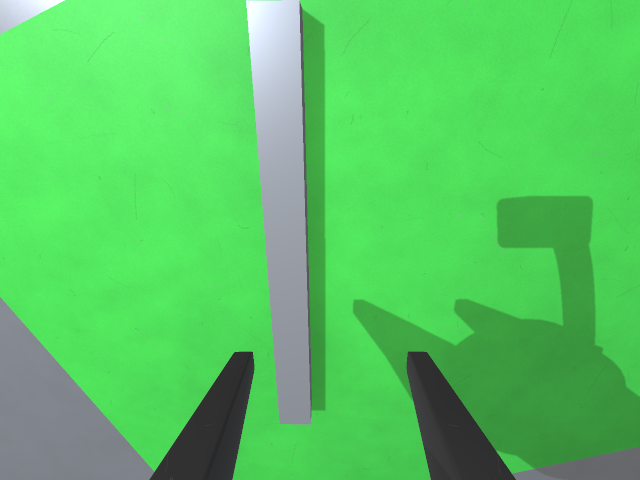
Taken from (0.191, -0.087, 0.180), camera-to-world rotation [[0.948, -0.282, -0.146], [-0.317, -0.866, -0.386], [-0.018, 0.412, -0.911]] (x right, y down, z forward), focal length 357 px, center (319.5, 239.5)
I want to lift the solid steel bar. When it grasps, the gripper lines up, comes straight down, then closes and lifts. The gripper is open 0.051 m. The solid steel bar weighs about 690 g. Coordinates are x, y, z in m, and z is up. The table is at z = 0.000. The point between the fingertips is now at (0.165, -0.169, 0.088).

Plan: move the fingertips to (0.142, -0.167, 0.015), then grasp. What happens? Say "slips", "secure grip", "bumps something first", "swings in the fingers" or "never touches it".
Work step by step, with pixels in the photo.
Open fingertips: (238, 267) and (335, 267)
Their height above the table: 0.015 m
Way in: clear.
The fingers overlap it by 0.004 m from their tips.
Width at the pads: 0.019 m
Once gripped, the pads press on it head-on.
Weight: about 690 g
Center of mass: (288, 258), 0.002 m horizontally from the middle of where it's gripped
The pads can hold that.
Answer: secure grip

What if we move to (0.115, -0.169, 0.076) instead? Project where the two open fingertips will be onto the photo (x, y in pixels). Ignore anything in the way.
(140, 367) and (272, 367)
